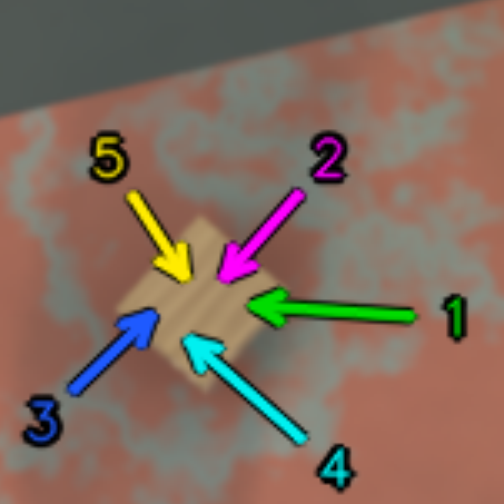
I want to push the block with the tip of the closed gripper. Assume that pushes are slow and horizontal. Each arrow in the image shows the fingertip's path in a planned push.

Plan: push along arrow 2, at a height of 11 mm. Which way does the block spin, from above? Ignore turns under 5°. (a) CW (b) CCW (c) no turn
c
